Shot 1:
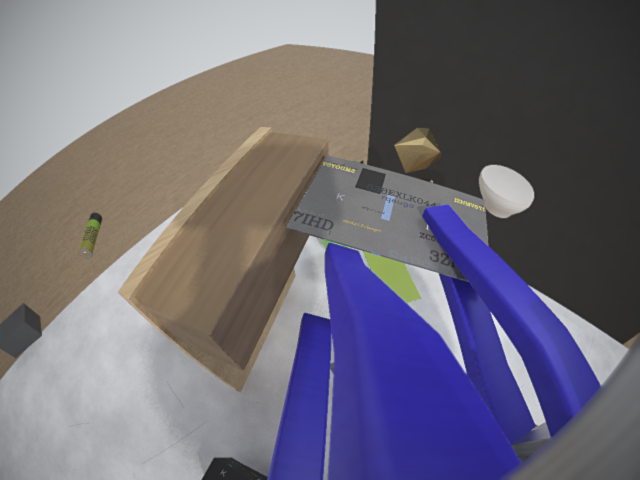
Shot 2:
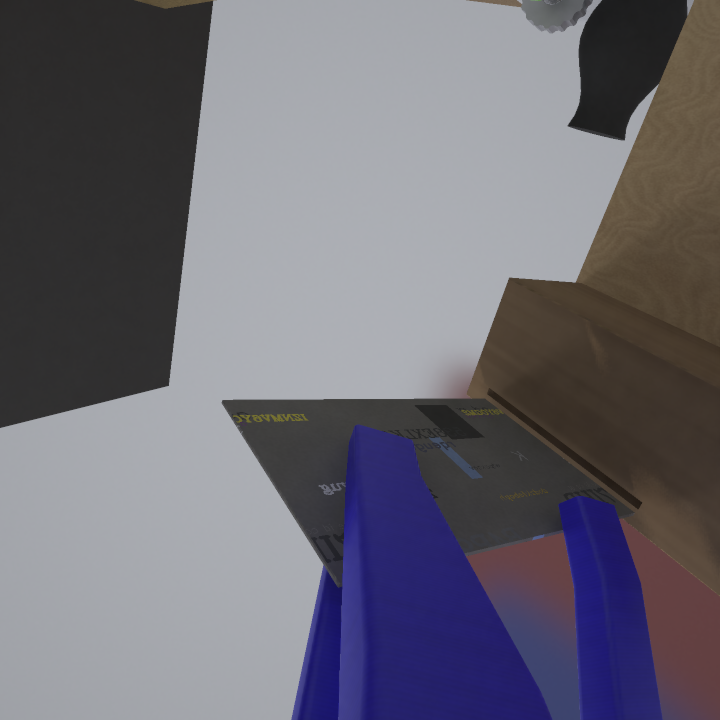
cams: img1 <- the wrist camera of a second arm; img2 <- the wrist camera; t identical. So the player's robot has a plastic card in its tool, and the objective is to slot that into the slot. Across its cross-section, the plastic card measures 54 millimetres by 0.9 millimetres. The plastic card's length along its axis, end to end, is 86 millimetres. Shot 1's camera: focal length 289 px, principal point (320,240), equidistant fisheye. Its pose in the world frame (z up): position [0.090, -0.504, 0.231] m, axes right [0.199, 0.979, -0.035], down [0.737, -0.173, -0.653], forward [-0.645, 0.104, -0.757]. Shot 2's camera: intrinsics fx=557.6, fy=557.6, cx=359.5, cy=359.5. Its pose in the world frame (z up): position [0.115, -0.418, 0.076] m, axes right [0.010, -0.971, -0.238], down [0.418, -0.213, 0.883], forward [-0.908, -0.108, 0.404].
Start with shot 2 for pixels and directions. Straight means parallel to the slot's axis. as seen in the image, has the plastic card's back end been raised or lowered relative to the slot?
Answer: it's been raised.

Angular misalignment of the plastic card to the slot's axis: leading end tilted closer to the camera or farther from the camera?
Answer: farther

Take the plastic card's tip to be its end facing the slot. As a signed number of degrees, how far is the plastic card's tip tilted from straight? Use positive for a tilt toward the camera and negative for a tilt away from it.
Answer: -3°
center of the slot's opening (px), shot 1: (305,186)
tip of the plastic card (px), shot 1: (309,186)
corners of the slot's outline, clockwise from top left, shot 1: (324,154), (324,158), (281,229), (280,225)
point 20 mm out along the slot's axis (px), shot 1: (346,194)
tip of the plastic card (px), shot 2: (550,449)
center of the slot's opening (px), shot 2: (554,441)
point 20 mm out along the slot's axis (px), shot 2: (505,449)
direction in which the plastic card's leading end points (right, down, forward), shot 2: [0.81, 0.04, 0.59]
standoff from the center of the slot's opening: 3 mm
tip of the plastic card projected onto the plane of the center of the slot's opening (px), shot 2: (555,448)
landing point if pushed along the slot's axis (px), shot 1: (304,185)

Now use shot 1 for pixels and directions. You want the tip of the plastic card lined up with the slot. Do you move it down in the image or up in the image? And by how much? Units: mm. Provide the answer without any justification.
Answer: 0 mm
